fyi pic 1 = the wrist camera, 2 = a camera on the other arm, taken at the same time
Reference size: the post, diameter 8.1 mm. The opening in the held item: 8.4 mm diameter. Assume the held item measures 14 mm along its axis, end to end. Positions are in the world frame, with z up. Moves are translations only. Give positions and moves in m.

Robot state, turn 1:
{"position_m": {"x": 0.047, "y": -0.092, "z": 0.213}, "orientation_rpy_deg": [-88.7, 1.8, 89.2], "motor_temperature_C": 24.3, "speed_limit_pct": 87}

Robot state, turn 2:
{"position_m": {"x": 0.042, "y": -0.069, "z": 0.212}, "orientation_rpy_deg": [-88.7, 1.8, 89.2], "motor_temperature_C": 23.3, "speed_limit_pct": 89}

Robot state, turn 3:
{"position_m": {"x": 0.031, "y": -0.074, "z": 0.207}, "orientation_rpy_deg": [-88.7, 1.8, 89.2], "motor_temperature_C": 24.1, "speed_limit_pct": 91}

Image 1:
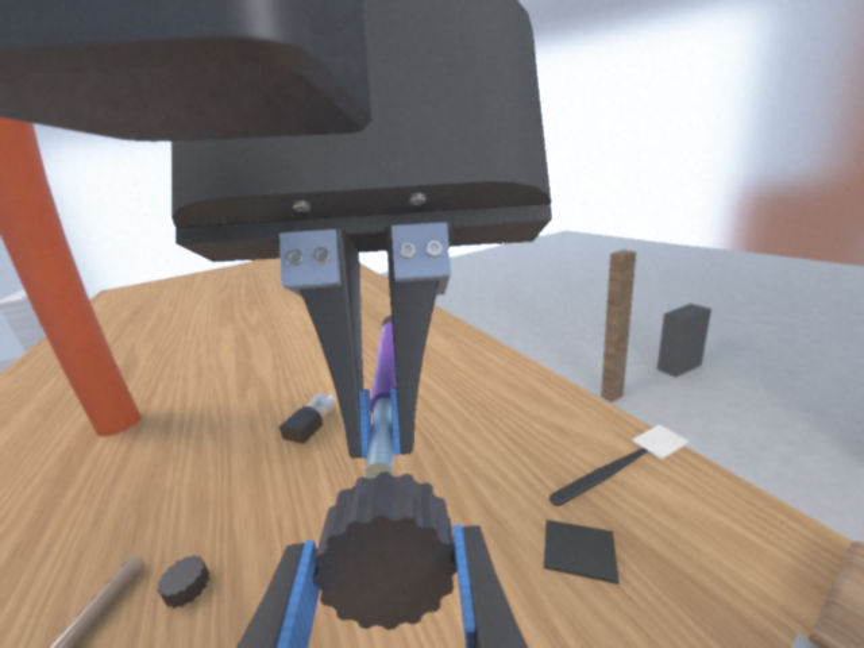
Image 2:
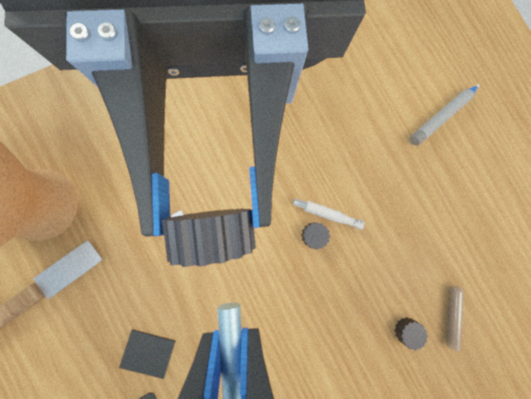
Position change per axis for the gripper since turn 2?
{"x": -0.011, "y": -0.005, "z": -0.005}
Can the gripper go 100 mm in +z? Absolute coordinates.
{"x": 0.031, "y": -0.074, "z": 0.307}
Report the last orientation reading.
[-88.7, 1.8, 89.2]
